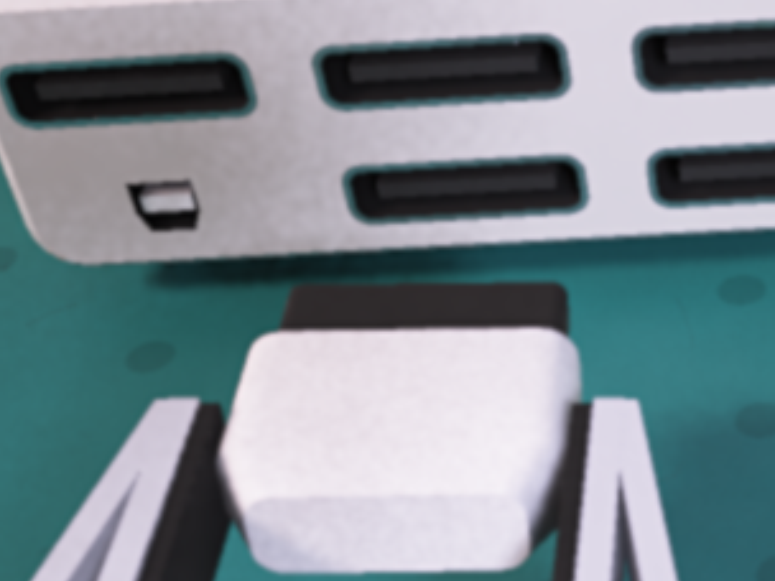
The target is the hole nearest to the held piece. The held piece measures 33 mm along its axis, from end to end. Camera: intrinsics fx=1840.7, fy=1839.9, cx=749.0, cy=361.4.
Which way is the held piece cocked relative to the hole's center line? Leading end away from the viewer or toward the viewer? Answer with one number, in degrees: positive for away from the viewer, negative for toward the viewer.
2

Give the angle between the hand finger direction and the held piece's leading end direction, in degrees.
2

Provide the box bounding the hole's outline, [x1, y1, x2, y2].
[320, 40, 563, 103]

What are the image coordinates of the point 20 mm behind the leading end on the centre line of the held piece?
[406, 437]

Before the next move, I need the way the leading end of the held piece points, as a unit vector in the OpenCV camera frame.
[-0.02, -0.62, 0.78]

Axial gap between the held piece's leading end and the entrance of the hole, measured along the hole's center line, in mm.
43.7 mm

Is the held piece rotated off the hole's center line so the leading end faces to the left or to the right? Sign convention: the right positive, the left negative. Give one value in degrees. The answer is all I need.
-1

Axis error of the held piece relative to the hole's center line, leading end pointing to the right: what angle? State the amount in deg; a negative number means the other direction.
-1

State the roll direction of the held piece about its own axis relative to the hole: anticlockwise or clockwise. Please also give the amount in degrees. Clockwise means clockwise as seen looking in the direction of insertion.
4° clockwise

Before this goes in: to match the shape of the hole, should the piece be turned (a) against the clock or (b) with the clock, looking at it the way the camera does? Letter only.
a

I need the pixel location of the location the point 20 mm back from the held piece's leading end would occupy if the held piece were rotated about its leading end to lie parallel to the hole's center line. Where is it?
[402, 442]

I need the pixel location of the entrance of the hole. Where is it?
[442, 72]

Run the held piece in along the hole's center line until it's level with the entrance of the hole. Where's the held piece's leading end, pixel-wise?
[479, 79]

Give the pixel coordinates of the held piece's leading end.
[430, 307]

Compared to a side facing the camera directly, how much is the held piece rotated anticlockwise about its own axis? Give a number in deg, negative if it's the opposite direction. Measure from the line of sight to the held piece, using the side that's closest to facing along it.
15

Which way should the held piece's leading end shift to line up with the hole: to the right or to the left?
left

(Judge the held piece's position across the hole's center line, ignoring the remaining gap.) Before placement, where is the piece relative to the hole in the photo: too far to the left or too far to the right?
It's too far to the right.
